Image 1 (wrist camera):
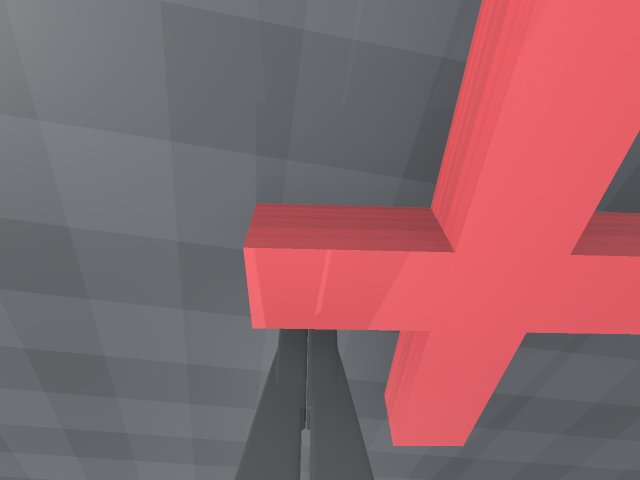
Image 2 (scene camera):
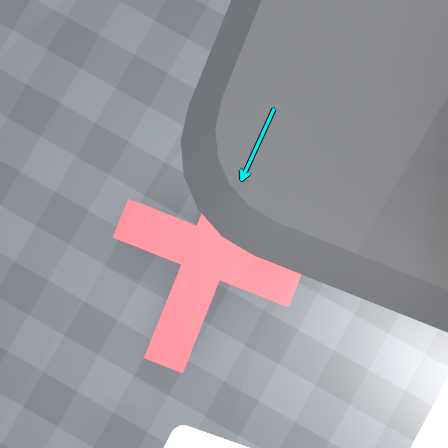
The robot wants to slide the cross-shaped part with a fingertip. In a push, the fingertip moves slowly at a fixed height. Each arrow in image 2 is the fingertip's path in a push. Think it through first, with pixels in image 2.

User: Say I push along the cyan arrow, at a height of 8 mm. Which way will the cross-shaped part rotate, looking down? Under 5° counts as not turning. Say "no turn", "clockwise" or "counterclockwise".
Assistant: Center of mass: (209, 251)
Path: (273, 109) to (241, 179)
The line of the push goes through the center of mass.
That leaves almost no lever to turn it.
Answer: no turn
